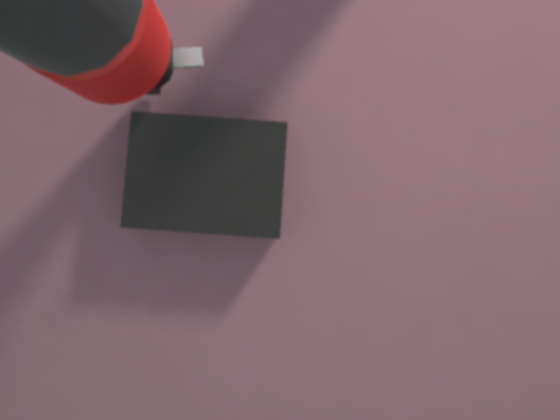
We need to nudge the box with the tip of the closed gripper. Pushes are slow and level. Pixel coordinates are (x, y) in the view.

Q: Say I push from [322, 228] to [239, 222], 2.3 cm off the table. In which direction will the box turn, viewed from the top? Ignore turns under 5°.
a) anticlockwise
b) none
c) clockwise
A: c
